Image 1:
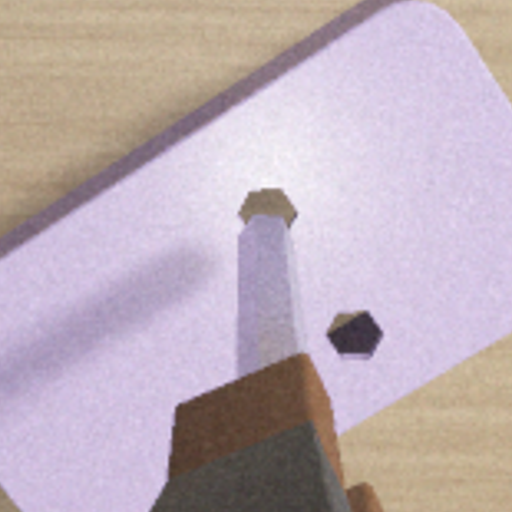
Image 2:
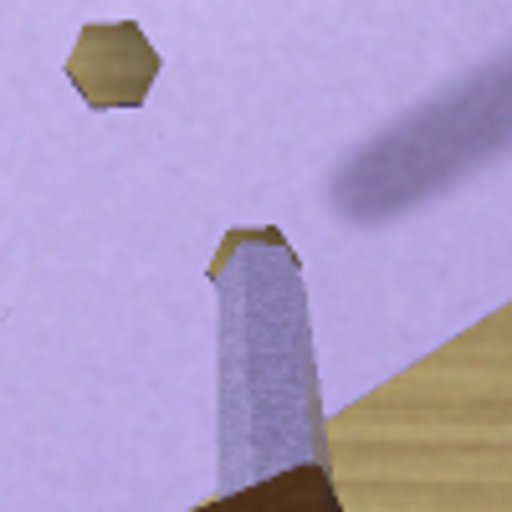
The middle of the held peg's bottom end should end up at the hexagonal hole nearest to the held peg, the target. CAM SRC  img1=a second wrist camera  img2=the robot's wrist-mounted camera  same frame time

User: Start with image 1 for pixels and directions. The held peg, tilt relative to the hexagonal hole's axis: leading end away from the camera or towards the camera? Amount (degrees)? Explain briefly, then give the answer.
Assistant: Leading end at (265, 238)
30 mm back along its center line: (271, 322)
If it were straight, that would be at (269, 333)
The difference has a component of 10.5 px towards the camera
At about 7.66 px/mm, that's 10.5 / 7.66 = 1.4 mm
Its rear end leans asin(1.4 / 30) = 3° that way, so its leading end points away from the camera
=> 3° away
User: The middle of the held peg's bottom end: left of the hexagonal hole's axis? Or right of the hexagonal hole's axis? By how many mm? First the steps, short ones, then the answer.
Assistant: Leading end at (265, 238), hexagonal hole at (267, 214)
Gap along the axis ≈ 7.3 mm
Pushed straight in, it lands at (265, 220)
Its miss has a component of 2.7 px left
Scale that way ≈ 6.59 px/mm
Offset = 2.7 / 6.59 = 0.4 mm
=> 0.4 mm left
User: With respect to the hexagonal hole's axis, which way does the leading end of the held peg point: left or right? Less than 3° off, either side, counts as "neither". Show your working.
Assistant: Leading end at (265, 238)
30 mm back along its center line: (271, 322)
If it were straight, that would be at (269, 333)
The difference has a component of 1.8 px right
At about 8.32 px/mm, that's 1.8 / 8.32 = 0.2 mm
Its rear end leans asin(0.2 / 30) = 0° that way
=> neither
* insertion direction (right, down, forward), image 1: [0.01, -0.23, 0.97]
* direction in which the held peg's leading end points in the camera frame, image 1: [0.00, -0.18, 0.98]
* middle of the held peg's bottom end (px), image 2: (260, 281)
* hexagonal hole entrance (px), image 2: (254, 269)
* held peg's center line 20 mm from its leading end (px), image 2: (266, 362)
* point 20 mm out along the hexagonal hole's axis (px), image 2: (260, 334)
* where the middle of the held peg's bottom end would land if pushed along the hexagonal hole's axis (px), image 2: (258, 259)
